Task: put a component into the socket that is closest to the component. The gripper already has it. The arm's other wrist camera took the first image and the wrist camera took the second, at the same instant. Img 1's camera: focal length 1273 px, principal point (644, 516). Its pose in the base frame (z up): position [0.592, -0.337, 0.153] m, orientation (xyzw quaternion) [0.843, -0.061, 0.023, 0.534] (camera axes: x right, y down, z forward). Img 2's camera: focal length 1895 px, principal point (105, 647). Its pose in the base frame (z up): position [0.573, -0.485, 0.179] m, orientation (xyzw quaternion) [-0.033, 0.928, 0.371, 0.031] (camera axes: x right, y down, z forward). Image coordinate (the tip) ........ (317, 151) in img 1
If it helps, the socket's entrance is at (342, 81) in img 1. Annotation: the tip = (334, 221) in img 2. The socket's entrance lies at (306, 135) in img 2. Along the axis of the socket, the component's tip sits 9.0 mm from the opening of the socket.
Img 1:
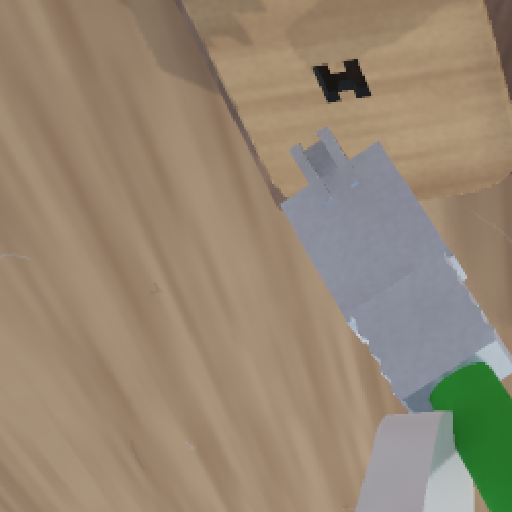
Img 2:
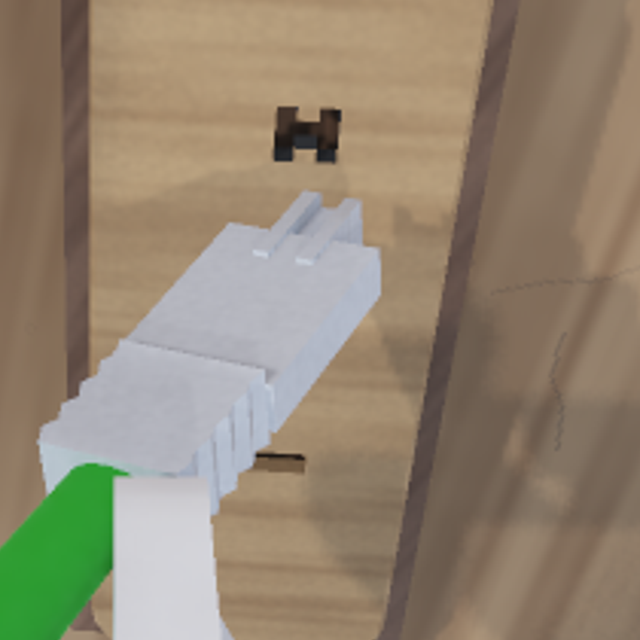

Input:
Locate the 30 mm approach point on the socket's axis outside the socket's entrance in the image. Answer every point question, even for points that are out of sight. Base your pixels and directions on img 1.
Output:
(329, 332)
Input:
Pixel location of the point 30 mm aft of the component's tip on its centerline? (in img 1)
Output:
(462, 388)
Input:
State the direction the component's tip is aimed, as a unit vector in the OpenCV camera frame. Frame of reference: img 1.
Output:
[-0.49, -0.74, 0.45]
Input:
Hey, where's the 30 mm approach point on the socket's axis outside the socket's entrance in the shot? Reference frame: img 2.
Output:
(299, 447)
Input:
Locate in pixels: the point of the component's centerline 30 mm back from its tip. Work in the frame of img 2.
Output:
(107, 497)
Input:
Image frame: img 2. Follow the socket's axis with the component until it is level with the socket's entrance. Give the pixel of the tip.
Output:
(335, 138)
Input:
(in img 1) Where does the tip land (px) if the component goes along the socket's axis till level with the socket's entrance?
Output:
(321, 83)
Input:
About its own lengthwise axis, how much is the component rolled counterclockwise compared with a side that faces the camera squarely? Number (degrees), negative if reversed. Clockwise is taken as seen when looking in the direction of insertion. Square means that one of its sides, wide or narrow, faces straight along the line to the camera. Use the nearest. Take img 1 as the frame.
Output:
3
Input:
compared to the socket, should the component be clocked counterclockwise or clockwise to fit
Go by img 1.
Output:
clockwise
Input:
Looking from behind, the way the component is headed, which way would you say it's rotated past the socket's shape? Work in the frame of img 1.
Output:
Counterclockwise.
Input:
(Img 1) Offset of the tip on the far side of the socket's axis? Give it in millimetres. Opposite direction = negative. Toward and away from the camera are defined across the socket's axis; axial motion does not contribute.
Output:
1
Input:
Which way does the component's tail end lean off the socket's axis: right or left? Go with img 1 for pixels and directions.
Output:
right
